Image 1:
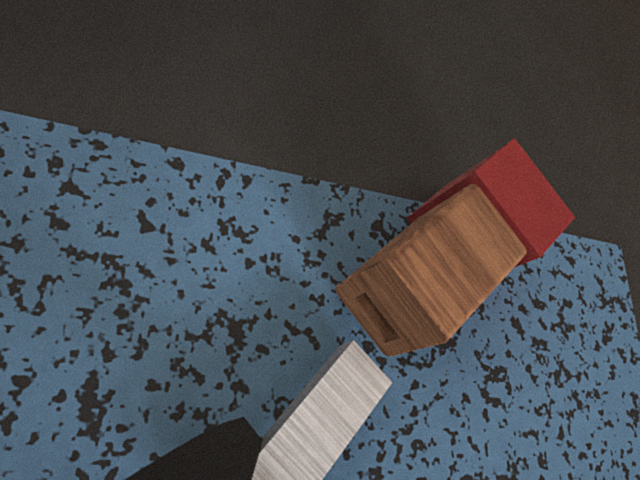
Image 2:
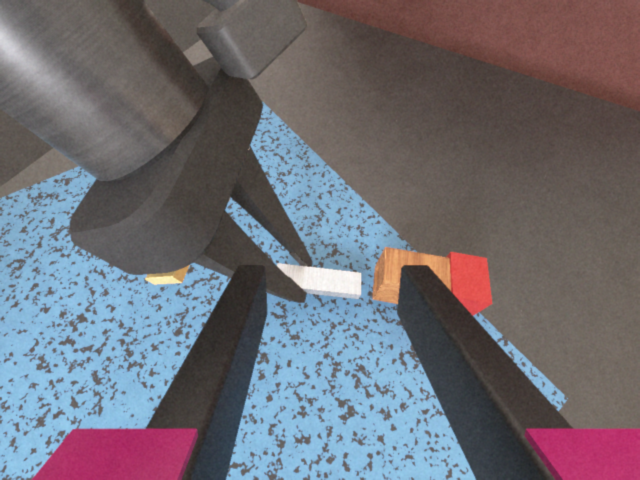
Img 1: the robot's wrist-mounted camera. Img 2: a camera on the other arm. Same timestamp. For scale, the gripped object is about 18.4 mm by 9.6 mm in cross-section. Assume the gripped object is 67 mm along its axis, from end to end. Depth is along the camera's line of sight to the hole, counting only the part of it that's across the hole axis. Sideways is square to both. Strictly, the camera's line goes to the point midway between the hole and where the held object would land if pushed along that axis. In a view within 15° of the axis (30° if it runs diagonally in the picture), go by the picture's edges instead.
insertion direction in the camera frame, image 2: [0.98, 0.17, -0.04]
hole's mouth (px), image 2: (376, 278)
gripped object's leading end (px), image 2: (359, 286)
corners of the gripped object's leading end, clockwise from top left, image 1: (339, 345), (353, 340), (392, 382), (376, 386)
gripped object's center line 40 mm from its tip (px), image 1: (286, 465)
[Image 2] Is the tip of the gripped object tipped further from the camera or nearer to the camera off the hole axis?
further
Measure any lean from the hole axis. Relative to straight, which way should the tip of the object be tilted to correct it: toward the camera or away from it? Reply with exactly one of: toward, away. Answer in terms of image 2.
toward
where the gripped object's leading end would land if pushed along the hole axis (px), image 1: (389, 339)
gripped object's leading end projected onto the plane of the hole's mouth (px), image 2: (375, 288)
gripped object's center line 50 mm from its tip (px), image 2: (297, 278)
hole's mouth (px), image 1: (375, 318)
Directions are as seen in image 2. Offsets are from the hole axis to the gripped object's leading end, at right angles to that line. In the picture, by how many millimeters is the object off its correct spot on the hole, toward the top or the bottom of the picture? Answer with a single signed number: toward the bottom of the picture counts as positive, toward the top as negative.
+9 mm
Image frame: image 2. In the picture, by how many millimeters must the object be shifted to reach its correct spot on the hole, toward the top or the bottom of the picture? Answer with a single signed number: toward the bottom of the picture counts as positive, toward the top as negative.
-9 mm
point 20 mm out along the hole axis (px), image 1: (335, 356)
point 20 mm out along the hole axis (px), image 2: (351, 273)
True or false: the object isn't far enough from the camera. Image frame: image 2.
True
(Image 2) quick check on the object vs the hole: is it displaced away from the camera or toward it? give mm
toward the camera, 3 mm
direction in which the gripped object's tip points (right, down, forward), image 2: [0.99, 0.12, 0.06]
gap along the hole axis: 13 mm
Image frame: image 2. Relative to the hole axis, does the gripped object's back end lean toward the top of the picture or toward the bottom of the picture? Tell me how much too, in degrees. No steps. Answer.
down, 4°
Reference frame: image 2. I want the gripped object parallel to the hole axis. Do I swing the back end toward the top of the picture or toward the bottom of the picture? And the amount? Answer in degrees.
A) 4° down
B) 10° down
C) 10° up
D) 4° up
D
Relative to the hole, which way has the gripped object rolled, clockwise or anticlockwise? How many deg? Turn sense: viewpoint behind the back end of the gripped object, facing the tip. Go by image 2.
0°
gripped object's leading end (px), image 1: (365, 363)
